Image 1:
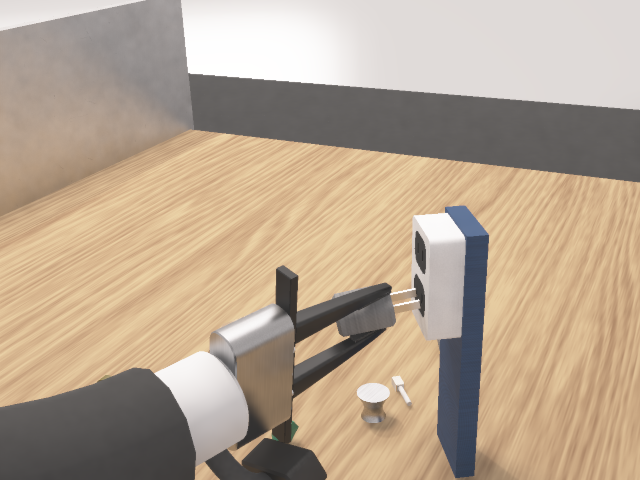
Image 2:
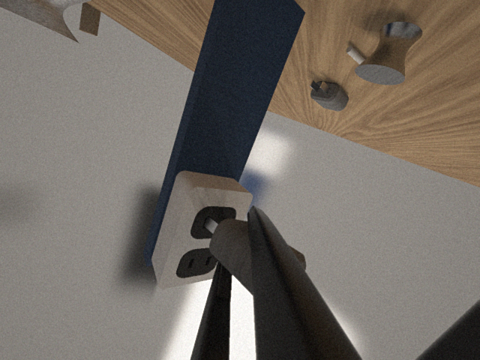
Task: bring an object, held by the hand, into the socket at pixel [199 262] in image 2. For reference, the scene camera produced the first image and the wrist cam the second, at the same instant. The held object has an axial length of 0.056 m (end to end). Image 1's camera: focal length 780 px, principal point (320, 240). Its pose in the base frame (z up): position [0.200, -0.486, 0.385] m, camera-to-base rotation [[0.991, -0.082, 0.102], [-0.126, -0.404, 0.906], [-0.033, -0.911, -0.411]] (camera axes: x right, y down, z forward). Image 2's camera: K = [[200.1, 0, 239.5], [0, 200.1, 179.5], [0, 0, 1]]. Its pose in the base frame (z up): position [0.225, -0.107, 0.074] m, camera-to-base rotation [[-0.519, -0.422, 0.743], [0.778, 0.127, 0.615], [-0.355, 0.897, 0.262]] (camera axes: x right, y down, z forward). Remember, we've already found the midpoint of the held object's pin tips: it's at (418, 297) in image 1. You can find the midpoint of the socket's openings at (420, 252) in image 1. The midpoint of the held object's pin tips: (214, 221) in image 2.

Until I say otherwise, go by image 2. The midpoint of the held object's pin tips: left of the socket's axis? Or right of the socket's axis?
right
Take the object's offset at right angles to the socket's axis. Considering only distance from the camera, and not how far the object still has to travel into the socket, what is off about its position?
It is too close to the camera
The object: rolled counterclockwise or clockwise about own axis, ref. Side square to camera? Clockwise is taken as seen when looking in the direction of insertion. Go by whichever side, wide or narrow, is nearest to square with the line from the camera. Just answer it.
counterclockwise
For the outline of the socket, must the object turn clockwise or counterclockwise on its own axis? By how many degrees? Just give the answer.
9° counterclockwise
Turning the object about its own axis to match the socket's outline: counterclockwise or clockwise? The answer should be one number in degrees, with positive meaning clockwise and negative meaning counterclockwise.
-9
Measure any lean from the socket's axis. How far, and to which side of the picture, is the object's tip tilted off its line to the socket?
9° to the left
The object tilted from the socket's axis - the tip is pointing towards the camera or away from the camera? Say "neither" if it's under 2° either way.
away
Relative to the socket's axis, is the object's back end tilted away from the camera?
no
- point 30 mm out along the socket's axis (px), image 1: (374, 256)
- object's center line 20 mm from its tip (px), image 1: (388, 304)
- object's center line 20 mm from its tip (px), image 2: (234, 237)
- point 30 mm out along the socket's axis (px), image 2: (219, 301)
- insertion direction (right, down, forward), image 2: [-0.52, -0.42, 0.74]
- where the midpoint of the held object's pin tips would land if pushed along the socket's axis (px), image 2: (214, 221)
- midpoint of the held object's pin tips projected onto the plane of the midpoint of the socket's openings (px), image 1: (419, 297)
